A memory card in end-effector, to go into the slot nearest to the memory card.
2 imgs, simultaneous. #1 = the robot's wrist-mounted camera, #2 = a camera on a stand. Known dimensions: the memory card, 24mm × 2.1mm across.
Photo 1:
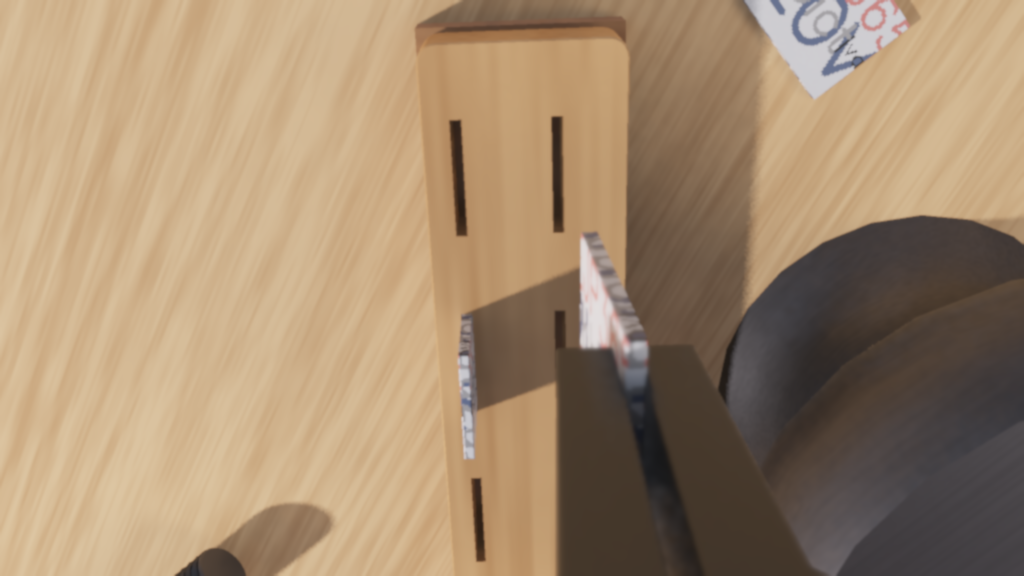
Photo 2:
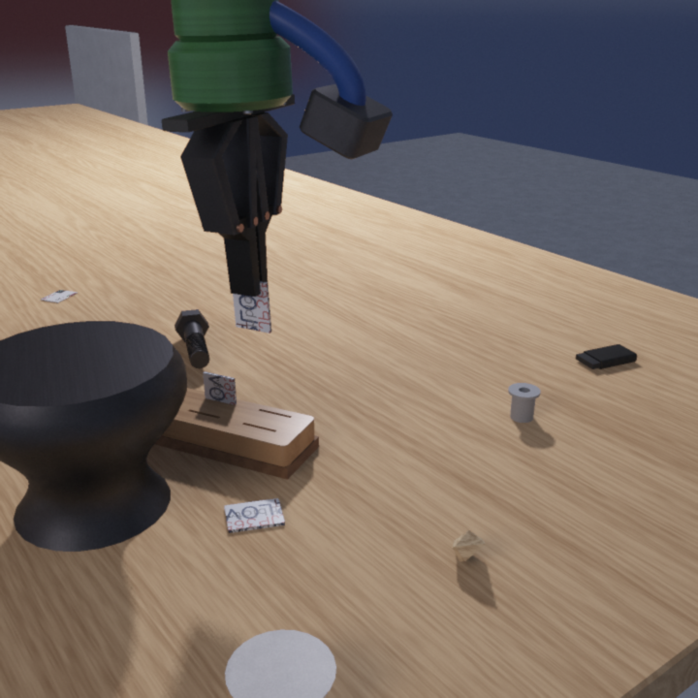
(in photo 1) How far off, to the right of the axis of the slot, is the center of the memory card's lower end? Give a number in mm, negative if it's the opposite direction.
0.0
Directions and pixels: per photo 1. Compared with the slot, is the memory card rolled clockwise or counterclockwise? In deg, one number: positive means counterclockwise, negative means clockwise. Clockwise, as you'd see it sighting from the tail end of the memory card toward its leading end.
-0.5
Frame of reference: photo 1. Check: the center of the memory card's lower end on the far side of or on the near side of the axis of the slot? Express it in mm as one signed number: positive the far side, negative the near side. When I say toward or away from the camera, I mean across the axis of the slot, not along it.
0.1
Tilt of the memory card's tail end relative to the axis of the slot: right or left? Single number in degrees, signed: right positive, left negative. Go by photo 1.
3.1
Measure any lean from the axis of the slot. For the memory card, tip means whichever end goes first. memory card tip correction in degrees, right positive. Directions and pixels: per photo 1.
3.1
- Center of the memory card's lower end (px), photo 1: [588, 315]
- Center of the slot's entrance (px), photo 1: [558, 176]
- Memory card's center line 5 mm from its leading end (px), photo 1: [593, 332]
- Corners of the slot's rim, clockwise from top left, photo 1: [550, 116], [563, 115], [564, 232], [552, 233]
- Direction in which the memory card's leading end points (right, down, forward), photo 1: [-0.07, -0.39, 0.92]
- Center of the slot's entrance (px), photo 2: [259, 427]
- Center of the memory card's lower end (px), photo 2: [253, 329]
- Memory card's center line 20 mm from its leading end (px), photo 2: [251, 299]
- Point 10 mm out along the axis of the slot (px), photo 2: [258, 413]
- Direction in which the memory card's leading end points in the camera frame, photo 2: [0.03, 0.89, 0.46]
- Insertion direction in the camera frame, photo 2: [0.00, 0.91, 0.42]
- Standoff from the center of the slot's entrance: 67.4 mm
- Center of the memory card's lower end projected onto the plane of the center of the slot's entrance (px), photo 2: [259, 427]
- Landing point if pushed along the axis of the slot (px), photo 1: [558, 176]
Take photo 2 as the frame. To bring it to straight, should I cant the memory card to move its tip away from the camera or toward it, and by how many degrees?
Tip toward the camera, 2.6°
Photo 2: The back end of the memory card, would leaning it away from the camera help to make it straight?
Yes
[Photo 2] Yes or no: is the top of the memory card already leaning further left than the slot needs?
yes
